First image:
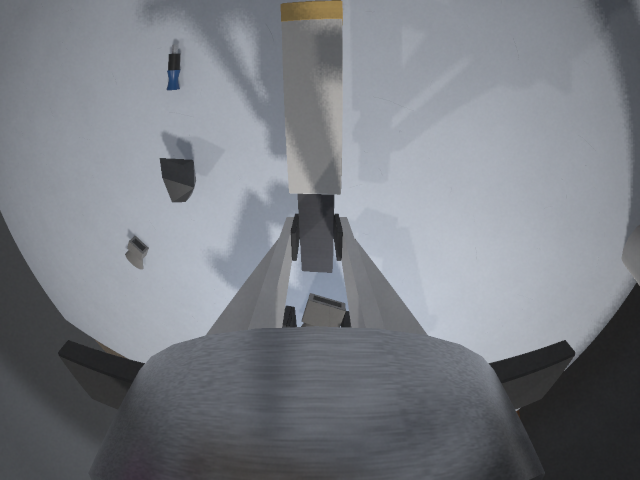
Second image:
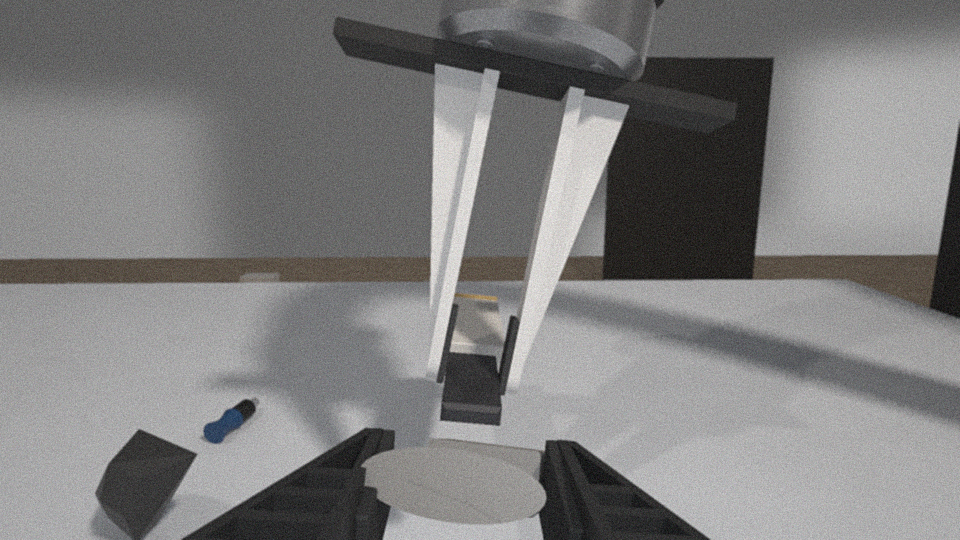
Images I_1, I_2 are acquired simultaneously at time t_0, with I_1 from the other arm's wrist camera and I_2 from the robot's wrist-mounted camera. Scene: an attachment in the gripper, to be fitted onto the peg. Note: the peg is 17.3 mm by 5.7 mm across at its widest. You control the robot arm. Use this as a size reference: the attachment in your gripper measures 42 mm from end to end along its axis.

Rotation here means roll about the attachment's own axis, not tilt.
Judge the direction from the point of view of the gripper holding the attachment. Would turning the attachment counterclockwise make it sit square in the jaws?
yes

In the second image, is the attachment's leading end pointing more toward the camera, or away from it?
away

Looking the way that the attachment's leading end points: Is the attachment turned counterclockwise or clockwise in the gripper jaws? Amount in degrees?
clockwise, 3.2°
